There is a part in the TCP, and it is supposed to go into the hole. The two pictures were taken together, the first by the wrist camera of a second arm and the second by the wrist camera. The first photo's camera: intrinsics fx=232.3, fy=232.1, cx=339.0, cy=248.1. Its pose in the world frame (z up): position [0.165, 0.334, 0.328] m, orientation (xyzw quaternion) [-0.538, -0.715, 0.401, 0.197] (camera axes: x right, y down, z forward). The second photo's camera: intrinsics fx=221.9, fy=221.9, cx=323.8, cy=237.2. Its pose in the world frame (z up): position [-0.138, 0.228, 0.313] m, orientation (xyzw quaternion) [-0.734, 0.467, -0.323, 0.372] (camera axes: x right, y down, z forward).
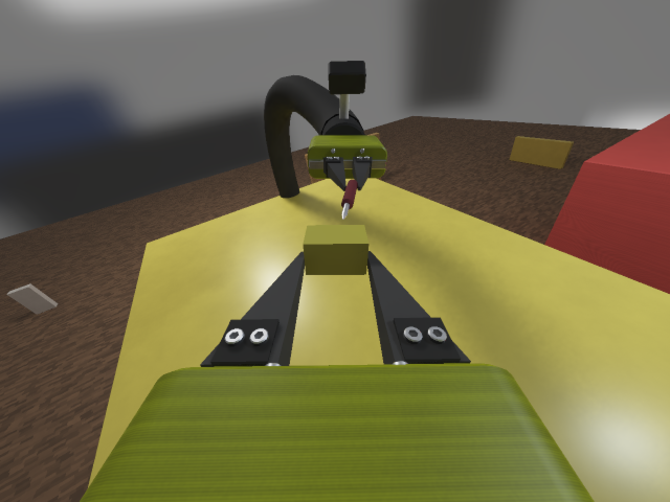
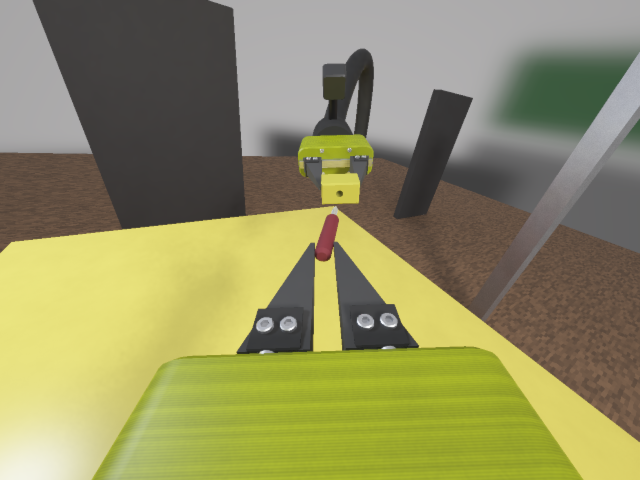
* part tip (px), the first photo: (343, 219)
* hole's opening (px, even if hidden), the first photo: (337, 238)
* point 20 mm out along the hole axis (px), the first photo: (337, 224)
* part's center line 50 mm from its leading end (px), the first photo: (350, 192)
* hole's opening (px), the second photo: (339, 193)
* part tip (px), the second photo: (336, 206)
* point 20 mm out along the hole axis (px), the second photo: (341, 203)
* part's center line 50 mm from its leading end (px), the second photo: (327, 237)
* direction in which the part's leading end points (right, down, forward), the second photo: [0.16, -0.52, 0.84]
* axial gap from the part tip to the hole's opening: 26 mm
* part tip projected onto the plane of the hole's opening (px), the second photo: (334, 192)
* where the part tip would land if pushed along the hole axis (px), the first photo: (344, 236)
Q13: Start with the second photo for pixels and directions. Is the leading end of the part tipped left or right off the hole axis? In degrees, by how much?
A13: right, 8.6°
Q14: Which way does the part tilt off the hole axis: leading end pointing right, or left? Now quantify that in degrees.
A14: right, 8.6°
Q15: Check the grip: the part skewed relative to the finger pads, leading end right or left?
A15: right
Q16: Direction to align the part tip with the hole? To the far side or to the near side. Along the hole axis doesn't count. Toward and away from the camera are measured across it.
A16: far side
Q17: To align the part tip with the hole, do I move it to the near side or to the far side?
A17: far side
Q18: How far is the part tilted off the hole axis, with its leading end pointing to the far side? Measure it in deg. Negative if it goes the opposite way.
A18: 6.0
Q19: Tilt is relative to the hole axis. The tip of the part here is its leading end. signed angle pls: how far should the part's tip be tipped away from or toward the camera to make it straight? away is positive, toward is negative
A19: -6.0°
